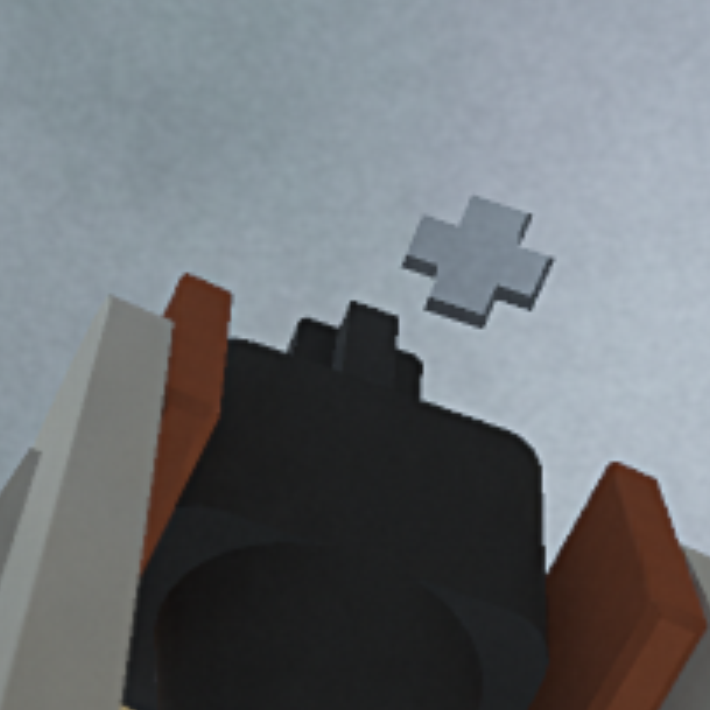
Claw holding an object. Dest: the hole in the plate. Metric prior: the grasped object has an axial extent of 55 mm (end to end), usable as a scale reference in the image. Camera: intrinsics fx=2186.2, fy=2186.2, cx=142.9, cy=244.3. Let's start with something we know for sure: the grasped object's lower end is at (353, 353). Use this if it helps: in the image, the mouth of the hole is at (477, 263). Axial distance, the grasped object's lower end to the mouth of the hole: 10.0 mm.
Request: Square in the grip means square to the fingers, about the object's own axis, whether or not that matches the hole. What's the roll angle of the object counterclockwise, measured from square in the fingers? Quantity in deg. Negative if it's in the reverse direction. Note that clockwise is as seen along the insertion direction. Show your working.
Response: Across its tip, its midline runs from (300, 334) to (406, 371)
Square in the fingers, that would run from (301, 330) to (404, 375)
So it's rolled about 5° counterclockwise
Answer: 5
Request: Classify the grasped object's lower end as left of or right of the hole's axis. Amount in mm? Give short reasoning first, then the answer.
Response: Tip at (353, 353), hole at (477, 263)
Gap along the axis ≈ 10.0 mm
Pushed straight in, it lands at (363, 266)
Its miss has a component of 113.7 px left
Scale that way ≈ 17.8 px/mm
Offset = 113.7 / 17.8 = 6.4 mm
Answer: 6.4 mm left
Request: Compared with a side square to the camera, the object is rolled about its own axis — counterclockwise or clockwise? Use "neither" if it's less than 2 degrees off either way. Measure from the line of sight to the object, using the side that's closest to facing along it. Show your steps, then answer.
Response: Across its tip, its midline runs from (300, 334) to (406, 371)
Square to the camera, that would run from (297, 346) to (409, 359)
So it's rolled about 14° clockwise
Answer: clockwise
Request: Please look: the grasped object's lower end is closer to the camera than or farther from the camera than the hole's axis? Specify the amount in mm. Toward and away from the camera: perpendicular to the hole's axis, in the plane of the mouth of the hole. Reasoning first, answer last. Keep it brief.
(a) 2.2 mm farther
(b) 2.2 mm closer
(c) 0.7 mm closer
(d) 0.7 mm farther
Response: Tip at (353, 353), hole at (477, 263)
Gap along the axis ≈ 10.0 mm
Pushed straight in, it lands at (363, 266)
Its miss has a component of 10.8 px farther from the camera
Scale that way ≈ 15.66 px/mm
Offset = 10.8 / 15.66 = 0.7 mm
Answer: d
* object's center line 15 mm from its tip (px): (334, 512)
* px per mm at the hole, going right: 17.9
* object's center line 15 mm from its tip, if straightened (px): (334, 512)
